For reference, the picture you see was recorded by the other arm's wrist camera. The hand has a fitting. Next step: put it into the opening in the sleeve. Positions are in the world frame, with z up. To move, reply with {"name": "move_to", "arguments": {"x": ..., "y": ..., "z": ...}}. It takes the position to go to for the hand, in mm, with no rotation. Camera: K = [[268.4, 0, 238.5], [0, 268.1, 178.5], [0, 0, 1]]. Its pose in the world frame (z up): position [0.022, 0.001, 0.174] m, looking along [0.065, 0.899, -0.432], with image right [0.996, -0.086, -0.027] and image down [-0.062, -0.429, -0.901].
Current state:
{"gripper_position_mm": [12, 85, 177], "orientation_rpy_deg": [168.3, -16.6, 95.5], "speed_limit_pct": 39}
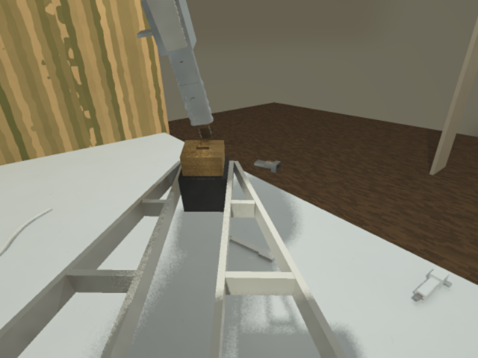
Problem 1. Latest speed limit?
39%

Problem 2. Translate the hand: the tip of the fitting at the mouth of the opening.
{"name": "move_to", "arguments": {"x": 10, "y": 79, "z": 175}}
